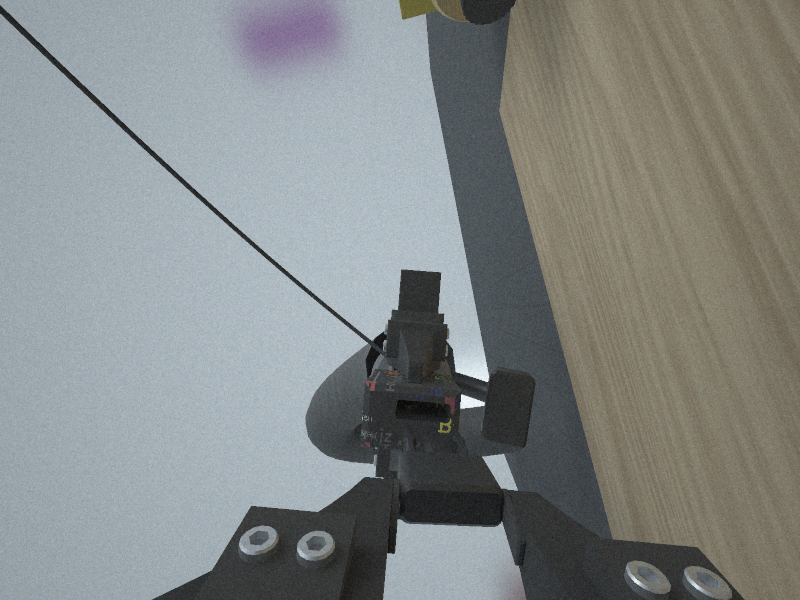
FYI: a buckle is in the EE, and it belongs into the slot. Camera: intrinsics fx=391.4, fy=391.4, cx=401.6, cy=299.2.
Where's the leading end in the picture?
[430, 435]
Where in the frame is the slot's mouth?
[423, 411]
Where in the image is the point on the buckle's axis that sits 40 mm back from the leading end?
[449, 497]
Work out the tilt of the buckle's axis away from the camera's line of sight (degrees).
20.4°
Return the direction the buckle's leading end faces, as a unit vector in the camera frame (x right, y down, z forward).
[-0.04, -0.01, 1.00]
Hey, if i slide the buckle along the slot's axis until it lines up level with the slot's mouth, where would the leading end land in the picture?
[428, 426]
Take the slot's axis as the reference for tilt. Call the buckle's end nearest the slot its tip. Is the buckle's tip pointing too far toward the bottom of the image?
No
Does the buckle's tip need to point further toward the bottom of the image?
Yes
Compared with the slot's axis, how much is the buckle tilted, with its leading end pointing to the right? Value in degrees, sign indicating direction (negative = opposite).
-3.4
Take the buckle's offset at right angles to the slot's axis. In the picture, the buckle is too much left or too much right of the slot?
Too much right
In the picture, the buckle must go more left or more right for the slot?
More left
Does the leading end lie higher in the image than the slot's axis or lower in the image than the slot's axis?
Lower
